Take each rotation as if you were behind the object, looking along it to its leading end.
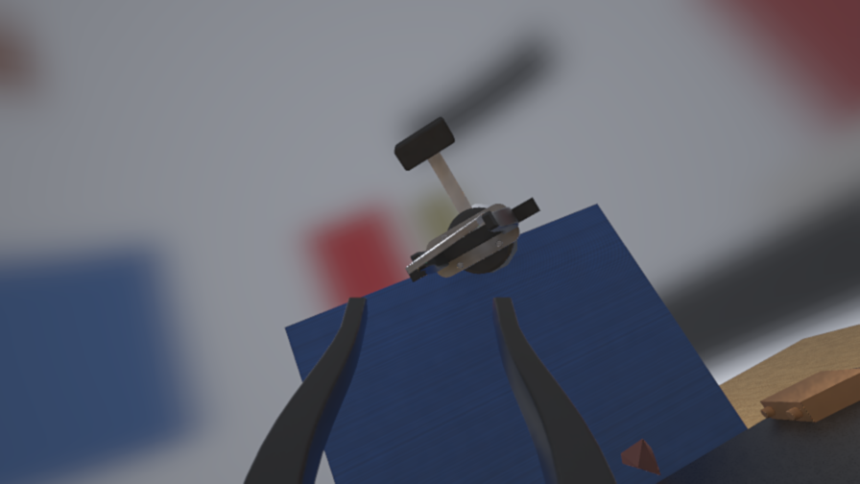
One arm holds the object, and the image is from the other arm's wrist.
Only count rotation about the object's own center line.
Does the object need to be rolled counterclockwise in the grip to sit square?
yes
